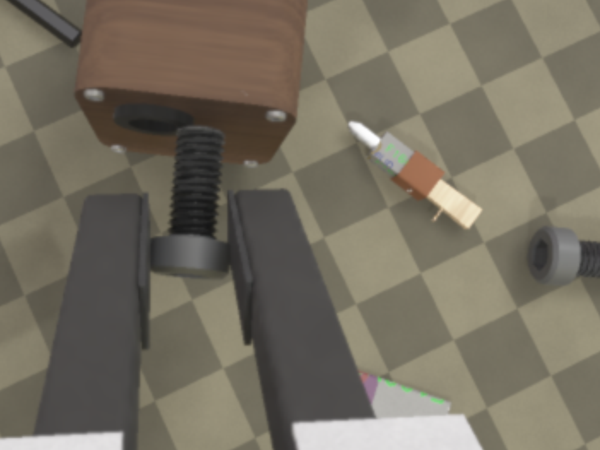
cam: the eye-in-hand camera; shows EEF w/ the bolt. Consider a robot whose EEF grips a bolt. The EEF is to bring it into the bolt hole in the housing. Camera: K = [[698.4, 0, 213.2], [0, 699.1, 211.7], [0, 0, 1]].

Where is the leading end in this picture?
[201, 132]
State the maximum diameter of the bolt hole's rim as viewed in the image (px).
51
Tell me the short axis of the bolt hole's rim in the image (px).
12
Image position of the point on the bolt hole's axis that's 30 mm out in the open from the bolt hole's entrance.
[138, 248]
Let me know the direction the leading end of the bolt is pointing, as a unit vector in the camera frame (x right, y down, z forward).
[0.08, -0.98, 0.16]
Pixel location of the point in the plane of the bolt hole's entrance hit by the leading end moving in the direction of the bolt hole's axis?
[201, 126]
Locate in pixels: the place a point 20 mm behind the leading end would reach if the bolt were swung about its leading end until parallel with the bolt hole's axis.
[191, 215]
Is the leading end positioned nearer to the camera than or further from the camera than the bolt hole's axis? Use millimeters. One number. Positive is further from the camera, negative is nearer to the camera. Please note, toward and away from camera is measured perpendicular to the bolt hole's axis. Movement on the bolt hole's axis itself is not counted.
-5.7
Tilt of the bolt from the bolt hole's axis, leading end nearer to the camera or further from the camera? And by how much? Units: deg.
3° further
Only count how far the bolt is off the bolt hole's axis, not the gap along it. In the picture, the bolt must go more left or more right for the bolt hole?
More left
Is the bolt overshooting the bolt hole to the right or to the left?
right
